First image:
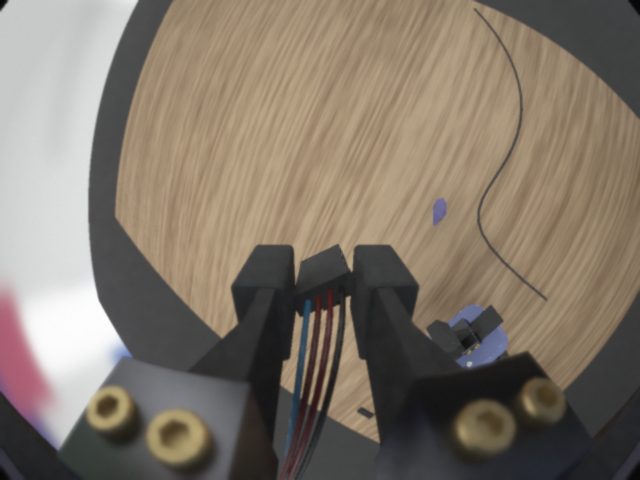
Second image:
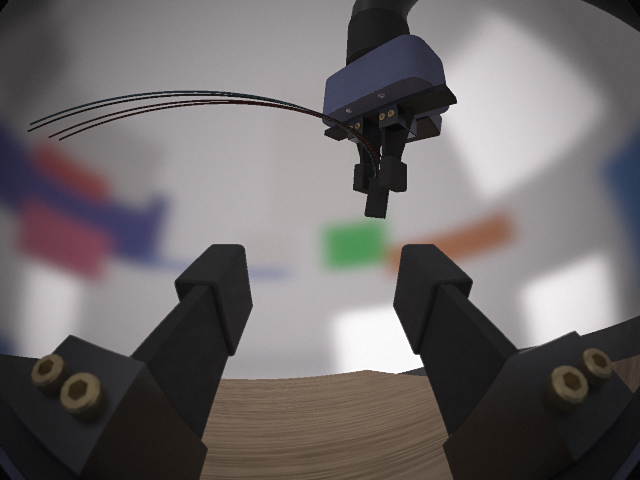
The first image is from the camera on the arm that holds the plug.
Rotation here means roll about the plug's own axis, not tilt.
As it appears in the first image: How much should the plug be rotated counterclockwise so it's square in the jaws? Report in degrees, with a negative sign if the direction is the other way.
-26
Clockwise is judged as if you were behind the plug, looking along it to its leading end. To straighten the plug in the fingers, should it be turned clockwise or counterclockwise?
clockwise
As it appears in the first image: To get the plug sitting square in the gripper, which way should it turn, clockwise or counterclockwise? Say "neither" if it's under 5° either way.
clockwise
